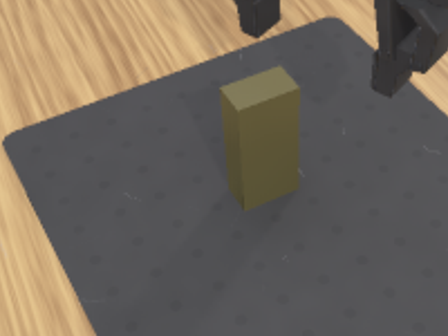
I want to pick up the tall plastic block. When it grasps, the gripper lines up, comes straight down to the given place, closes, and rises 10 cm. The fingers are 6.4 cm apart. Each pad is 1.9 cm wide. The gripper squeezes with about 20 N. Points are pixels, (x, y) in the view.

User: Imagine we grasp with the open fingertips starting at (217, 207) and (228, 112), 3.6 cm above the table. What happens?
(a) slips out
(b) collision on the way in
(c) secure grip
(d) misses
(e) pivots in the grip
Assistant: a
